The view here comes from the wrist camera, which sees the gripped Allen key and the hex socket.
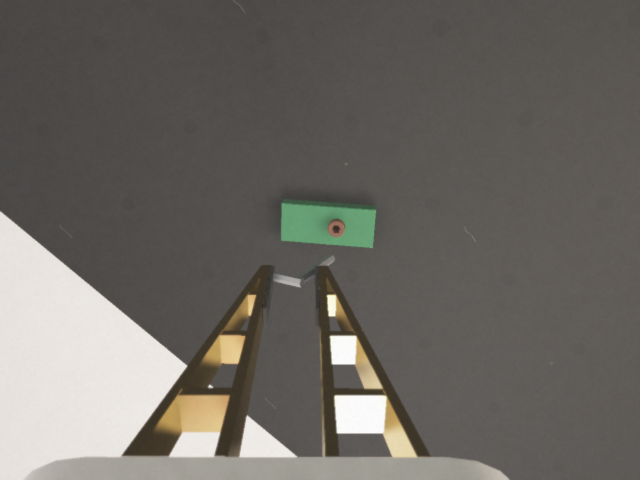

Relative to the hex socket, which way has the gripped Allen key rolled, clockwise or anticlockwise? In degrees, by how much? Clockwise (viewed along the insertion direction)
Can't tell exactly from this view: probably between 6° clockwise and 28° anticlockwise. I'd look again from closer, or from another side.

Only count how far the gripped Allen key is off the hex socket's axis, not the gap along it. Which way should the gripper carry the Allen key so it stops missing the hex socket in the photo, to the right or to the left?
It should carry it to the left.

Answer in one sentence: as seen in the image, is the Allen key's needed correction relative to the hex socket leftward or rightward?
Its needed correction is leftward.
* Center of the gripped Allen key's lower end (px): [331, 258]
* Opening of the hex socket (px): [336, 229]
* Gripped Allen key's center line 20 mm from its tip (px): [310, 273]
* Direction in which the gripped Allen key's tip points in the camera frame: [0.45, -0.25, 0.86]
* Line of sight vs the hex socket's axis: 19°
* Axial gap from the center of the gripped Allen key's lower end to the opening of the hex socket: 33.5 mm
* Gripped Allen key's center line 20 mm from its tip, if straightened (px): [326, 277]
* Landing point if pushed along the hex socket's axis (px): [337, 232]
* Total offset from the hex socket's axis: 2.0 mm
